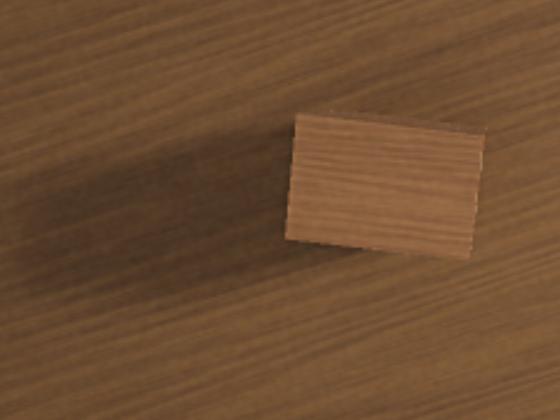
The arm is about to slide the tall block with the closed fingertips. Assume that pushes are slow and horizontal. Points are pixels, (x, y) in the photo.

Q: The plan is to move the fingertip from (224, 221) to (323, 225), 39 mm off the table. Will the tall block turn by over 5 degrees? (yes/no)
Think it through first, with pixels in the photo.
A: In the photo, it goes mostly right.
The center of mass is at (397, 176). Projected to the push's height, it's at (394, 179).
The push's line passes below the center of mass.
Pushing right, below the center of mass, turns it counterclockwise.
Answer: yes
